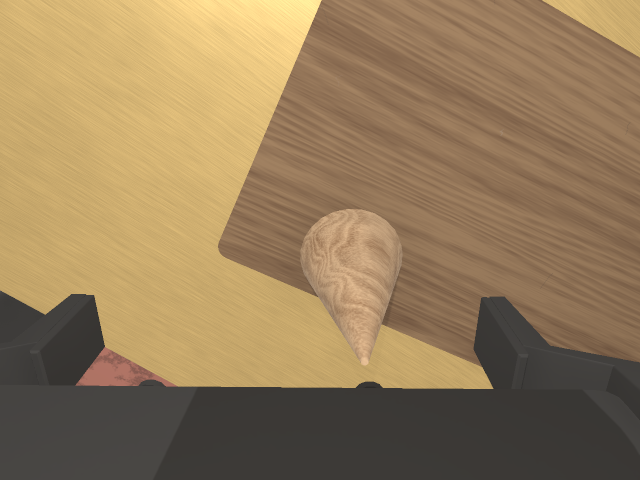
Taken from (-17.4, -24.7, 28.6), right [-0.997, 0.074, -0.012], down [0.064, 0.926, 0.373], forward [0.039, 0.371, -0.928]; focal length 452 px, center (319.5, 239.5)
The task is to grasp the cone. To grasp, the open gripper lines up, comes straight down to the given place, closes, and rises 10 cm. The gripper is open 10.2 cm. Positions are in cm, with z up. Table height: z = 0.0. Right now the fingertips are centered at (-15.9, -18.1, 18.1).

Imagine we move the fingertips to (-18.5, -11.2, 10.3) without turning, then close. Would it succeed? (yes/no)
yes

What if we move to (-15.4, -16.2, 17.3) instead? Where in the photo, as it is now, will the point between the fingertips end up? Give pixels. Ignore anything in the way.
(279, 362)

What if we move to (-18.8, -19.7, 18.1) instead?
(393, 263)
